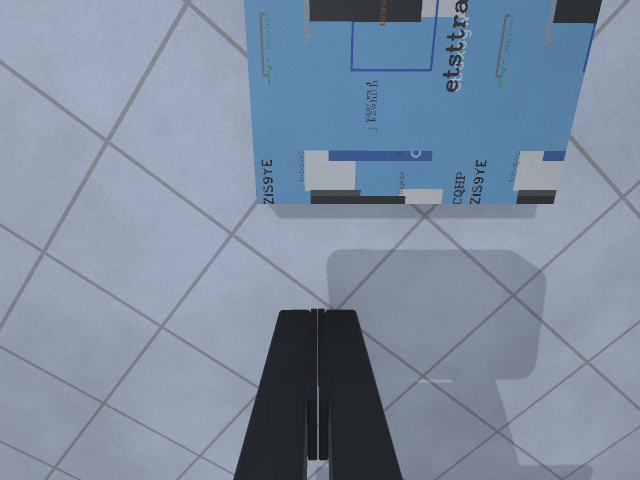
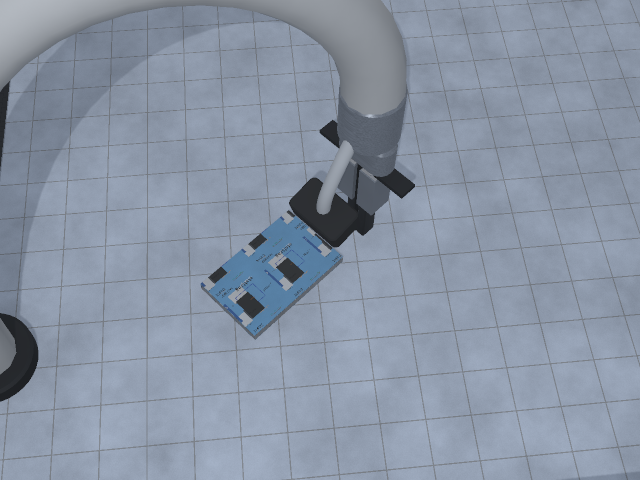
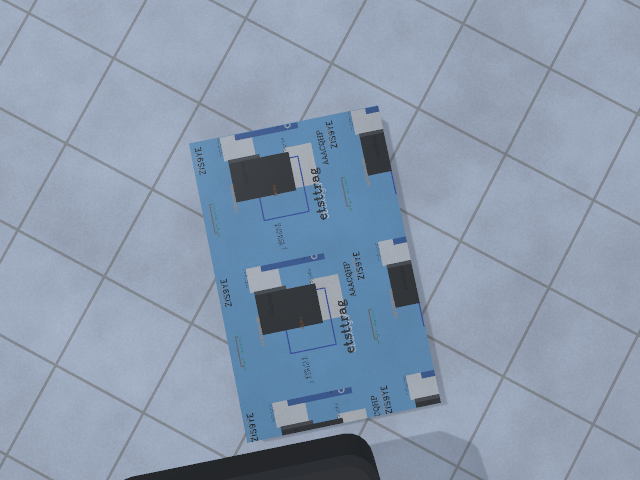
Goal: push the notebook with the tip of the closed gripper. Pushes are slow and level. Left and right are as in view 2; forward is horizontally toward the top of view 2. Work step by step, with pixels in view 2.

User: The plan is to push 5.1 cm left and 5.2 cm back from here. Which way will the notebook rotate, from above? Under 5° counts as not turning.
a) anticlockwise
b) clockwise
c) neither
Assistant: Center of mass: (272, 272)
Path: (359, 224) to (312, 266)
Looking along the push, its line passes 2.4 cm left of the center of mass.
Pushing on the left turns it clockwise.
Answer: b
